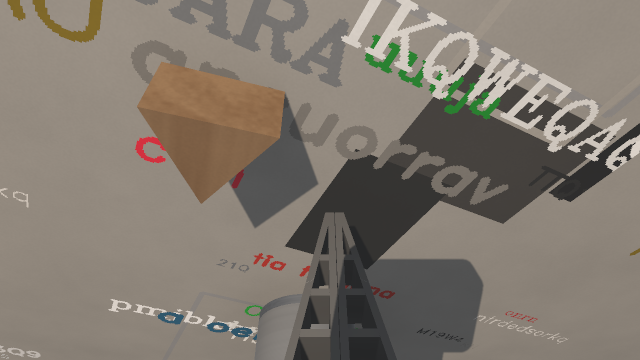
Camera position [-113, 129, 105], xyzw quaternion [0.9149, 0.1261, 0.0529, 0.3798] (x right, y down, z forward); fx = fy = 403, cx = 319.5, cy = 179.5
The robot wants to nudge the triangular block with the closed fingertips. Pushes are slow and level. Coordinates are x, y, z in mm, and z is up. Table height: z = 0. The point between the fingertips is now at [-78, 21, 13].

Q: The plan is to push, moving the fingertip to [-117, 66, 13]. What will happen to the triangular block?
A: It slides, and turns counterclockwise by about 45° (seen from above).
